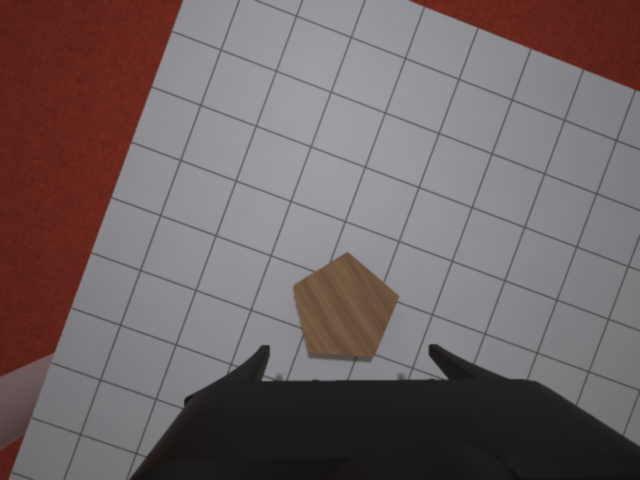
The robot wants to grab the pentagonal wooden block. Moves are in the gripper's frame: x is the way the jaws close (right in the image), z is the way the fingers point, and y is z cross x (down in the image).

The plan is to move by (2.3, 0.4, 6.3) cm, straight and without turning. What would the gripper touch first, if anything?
The pentagonal wooden block

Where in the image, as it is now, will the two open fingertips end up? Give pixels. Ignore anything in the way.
(316, 319) and (423, 319)

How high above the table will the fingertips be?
-0.2 cm

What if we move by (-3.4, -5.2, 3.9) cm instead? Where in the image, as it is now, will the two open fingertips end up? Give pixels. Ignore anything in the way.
(225, 242) and (349, 243)

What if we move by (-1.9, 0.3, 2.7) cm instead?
(244, 335) and (376, 335)

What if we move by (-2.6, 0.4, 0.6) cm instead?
(220, 354) and (373, 353)
